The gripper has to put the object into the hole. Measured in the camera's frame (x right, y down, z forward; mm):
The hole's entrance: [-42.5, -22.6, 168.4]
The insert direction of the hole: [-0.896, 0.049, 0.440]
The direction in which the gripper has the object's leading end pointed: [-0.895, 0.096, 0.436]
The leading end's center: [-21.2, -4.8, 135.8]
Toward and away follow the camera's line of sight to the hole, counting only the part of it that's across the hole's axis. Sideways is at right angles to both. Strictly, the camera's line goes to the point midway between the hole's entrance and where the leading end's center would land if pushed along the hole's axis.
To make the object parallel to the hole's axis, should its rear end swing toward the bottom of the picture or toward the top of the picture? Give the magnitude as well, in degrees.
down, 2.7°
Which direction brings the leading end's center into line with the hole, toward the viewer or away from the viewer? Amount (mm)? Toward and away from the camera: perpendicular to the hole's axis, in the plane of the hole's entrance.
away, 23 mm
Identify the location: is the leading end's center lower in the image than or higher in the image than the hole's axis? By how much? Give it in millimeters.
lower, 16 mm
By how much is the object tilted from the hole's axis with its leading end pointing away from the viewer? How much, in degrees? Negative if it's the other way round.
-0.6
